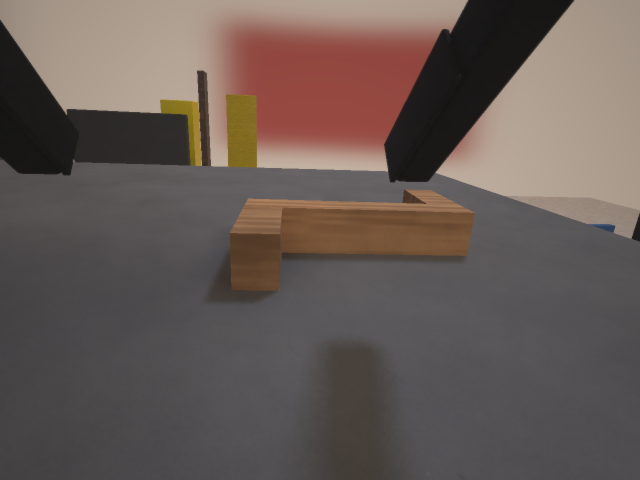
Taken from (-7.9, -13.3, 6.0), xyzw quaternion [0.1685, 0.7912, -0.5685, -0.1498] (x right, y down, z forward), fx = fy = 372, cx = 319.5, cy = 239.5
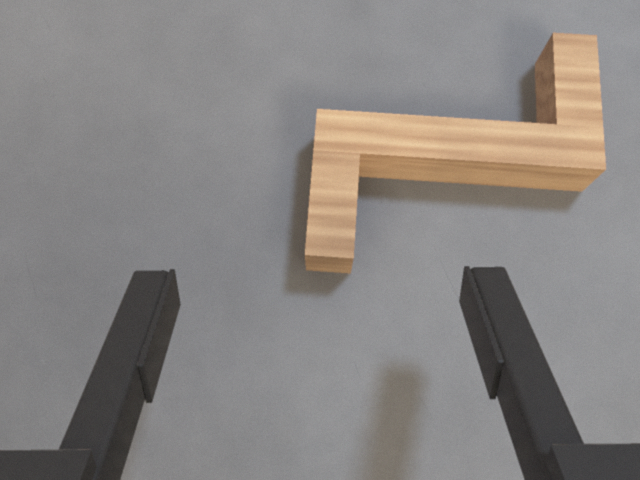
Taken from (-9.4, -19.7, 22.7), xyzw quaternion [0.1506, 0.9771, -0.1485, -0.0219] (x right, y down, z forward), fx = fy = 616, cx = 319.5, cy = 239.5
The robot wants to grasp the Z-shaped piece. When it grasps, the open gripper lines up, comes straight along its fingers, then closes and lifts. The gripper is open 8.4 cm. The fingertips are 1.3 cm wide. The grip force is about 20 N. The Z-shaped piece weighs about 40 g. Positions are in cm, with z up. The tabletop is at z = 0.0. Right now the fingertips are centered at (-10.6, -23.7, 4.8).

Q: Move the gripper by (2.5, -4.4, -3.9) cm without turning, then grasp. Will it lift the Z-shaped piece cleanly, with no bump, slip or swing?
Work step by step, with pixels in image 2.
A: Open fingertips: (109, 219) and (334, 217)
Their height above the table: 1.0 cm
Way in: a finger hits the Z-shaped piece at (353, 257).
Answer: No
